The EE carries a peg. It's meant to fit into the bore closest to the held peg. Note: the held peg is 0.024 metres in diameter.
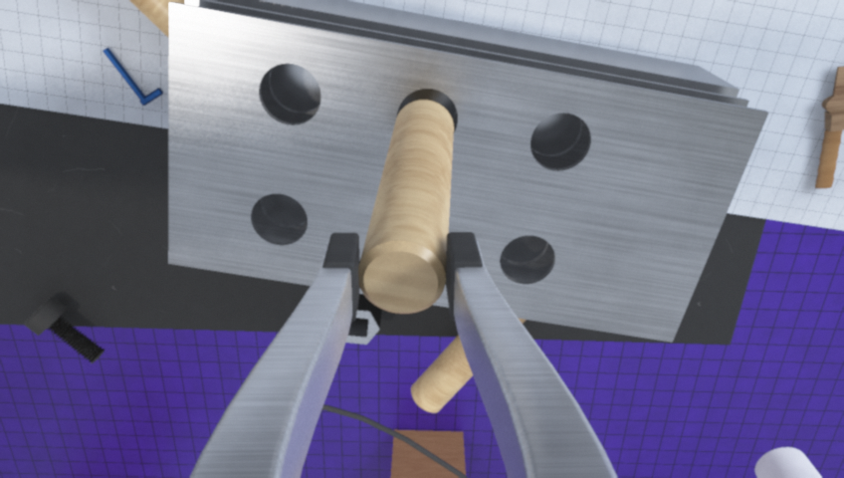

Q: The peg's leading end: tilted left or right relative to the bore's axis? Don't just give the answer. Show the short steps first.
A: Leading end at (424, 126)
50 mm back along its center line: (416, 181)
If it were straight, that would be at (423, 168)
The difference has a component of 7.1 px left
At about 2.91 px/mm, that's 7.1 / 2.91 = 2.4 mm
Its back end leans asin(2.4 / 50) = 3° that way, so its leading end points right
Final answer: Right
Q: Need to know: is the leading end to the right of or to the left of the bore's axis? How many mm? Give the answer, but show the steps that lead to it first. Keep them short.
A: Leading end at (424, 126), bore at (427, 119)
Gap along the axis ≈ 3.9 mm
Pushed straight in, it lands at (424, 123)
Its miss has a component of 2.6 px left
Scale that way ≈ 2.41 px/mm
Offset = 2.6 / 2.41 = 1.1 mm
Final answer: 1.1 mm left
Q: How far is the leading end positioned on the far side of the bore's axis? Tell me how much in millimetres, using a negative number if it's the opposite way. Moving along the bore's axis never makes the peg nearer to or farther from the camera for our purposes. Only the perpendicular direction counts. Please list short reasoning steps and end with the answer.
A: Leading end at (424, 126), bore at (427, 119)
Gap along the axis ≈ 3.9 mm
Pushed straight in, it lands at (424, 123)
Its miss has a component of 4.7 px to the far side
Scale that way ≈ 2.36 px/mm
Offset = 4.7 / 2.36 = 2.0 mm
Final answer: 2.0
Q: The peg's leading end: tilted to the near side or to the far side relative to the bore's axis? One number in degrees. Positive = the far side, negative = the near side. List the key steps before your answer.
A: If it were straight, the peg would be seen about 17° from end-on
It's seen about 22° from end-on
Its back end leans 22 - 17 = 5° to the far side, so its leading end points to the near side
Final answer: -5
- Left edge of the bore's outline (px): (396, 118)
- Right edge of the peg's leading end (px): (448, 127)
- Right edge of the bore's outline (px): (457, 119)
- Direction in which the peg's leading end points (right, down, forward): [0.06, -0.53, 0.85]
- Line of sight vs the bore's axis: 16°
